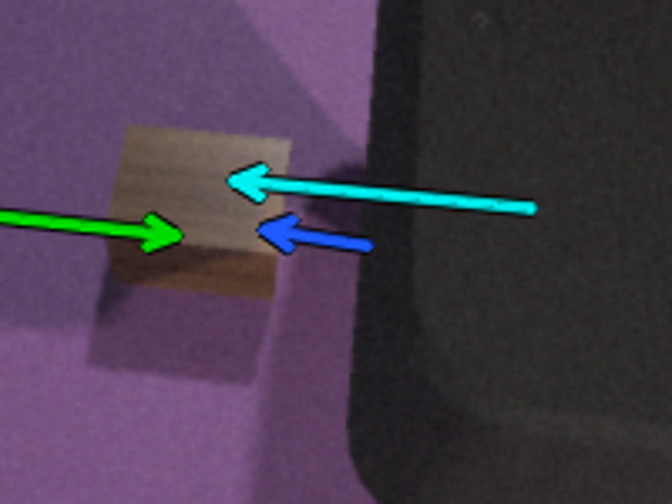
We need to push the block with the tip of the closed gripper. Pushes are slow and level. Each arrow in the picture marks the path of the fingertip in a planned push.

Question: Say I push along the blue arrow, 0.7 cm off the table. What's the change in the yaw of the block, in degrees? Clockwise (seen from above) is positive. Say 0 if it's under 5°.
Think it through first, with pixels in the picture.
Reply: The push goes from (367, 245) to (264, 229).
In the picture, it goes mostly left.
The center of mass is at (201, 213). Projected to the push's height, it's at (201, 219).
The push's line passes through the center of mass.
Pushing left, through the center of mass, slides it with almost no turn.
Answer: 0
